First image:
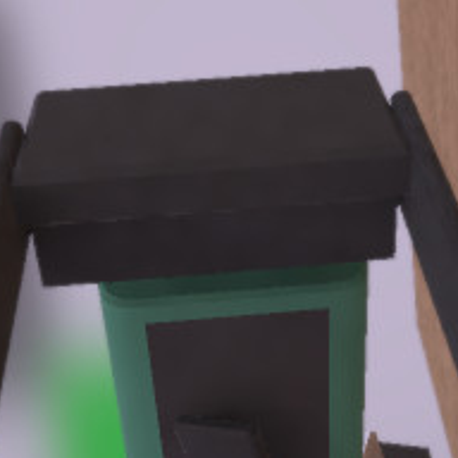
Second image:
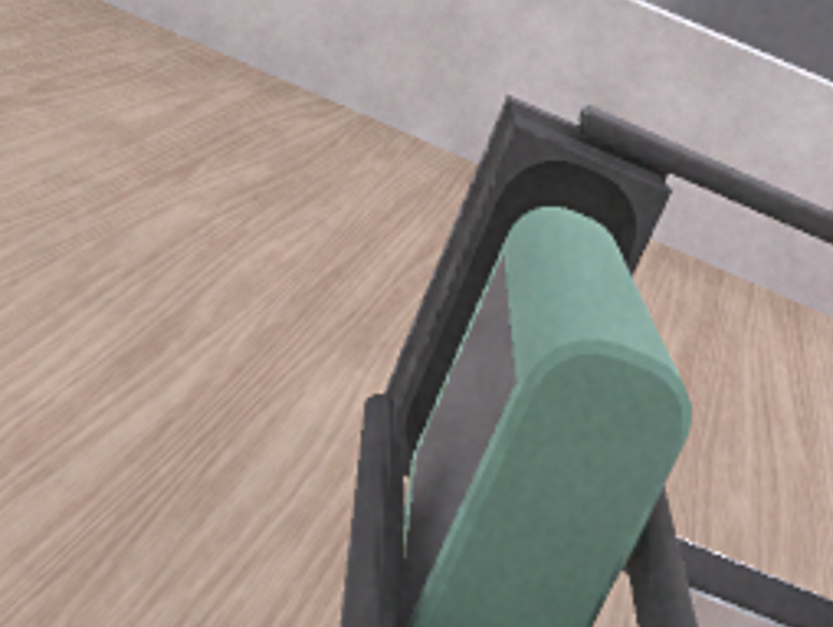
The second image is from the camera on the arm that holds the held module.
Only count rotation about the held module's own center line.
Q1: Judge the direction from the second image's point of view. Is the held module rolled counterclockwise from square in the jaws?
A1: No
